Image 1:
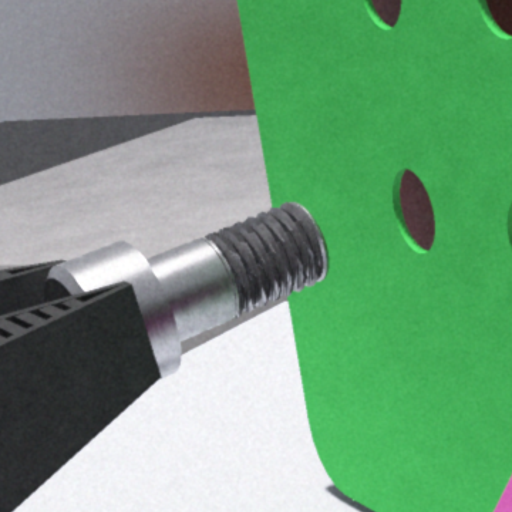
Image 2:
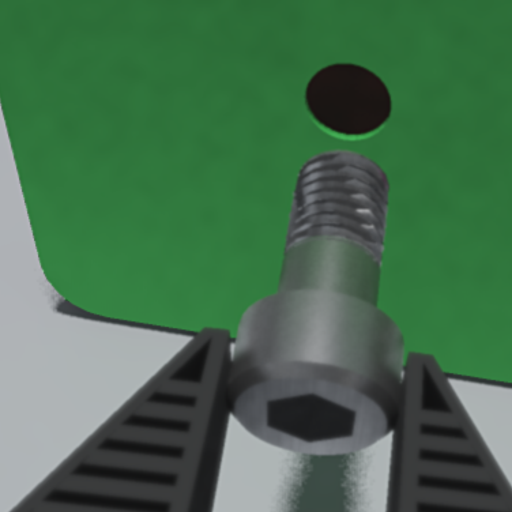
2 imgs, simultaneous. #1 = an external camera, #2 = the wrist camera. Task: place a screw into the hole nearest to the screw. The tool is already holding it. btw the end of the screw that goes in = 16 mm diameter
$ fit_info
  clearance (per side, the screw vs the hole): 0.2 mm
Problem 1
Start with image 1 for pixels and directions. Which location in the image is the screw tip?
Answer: x=307, y=240
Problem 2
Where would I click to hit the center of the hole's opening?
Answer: x=413, y=211
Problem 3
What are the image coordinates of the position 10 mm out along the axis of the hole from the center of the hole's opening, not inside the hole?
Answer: x=366, y=223
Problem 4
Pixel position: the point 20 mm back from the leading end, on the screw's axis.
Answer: x=210, y=280
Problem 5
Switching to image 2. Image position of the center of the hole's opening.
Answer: x=348, y=103
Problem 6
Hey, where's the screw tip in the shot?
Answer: x=343, y=182
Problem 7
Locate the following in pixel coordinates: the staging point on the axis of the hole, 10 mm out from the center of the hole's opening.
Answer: x=340, y=134
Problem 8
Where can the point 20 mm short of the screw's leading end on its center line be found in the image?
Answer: x=330, y=273
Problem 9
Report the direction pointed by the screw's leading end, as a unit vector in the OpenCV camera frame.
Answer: [0.08, -0.83, 0.54]
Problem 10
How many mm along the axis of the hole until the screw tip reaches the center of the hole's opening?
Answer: 23 mm
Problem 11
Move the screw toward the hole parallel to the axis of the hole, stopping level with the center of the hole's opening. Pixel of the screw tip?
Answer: x=360, y=104
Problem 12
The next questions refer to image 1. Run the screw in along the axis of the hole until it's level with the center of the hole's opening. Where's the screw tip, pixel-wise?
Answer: x=419, y=211
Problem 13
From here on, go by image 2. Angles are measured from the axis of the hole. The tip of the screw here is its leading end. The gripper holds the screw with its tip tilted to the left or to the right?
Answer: The tip is tilted to the left.
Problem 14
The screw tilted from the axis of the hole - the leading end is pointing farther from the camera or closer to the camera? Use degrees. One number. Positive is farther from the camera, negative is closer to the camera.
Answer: -7
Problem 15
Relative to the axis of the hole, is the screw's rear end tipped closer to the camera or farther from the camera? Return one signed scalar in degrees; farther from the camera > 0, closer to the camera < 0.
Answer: 7
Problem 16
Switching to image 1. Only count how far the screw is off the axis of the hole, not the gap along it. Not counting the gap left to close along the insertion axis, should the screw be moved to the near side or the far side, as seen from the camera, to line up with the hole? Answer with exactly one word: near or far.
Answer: far
